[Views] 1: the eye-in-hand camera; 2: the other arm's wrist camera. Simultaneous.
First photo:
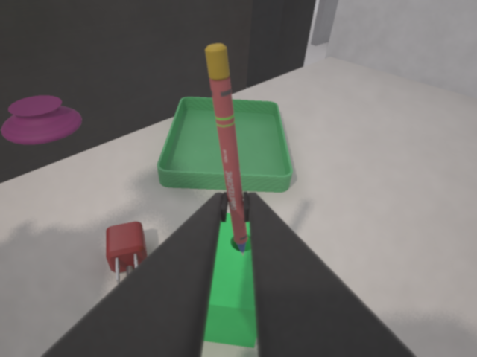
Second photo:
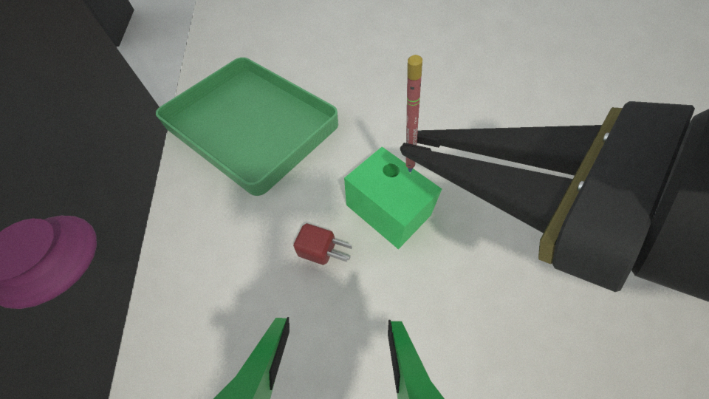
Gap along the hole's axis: 11.3 mm
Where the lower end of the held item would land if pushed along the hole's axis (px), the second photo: (408, 180)
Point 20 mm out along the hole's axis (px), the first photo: (244, 221)
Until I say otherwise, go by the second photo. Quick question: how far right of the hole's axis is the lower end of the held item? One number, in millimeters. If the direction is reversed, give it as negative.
16.7
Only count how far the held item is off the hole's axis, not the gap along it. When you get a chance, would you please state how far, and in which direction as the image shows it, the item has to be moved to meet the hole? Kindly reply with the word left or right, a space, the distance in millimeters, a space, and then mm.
left 16.7 mm
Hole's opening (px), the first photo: (242, 241)
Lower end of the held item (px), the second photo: (410, 173)
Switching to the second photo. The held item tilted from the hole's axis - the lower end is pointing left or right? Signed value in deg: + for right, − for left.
6
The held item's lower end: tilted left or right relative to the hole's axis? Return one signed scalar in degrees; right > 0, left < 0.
6
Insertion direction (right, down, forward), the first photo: [-0.06, 0.77, 0.63]
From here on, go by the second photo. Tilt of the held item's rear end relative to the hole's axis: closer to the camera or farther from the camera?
Closer
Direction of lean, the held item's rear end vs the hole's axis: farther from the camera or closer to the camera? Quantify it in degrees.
7° closer
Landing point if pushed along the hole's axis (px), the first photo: (241, 266)
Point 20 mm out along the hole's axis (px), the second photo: (393, 156)
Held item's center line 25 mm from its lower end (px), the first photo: (239, 225)
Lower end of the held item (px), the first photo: (242, 255)
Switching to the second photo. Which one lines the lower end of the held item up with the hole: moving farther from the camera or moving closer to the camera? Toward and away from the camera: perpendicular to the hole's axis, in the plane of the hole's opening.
Farther
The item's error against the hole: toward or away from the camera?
Toward
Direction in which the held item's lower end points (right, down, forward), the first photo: [0.09, 0.80, 0.60]
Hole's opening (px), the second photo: (391, 170)
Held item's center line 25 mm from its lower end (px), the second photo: (410, 156)
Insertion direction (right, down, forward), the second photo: [0.02, 0.52, 0.85]
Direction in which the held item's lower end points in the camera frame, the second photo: [0.14, 0.43, 0.89]
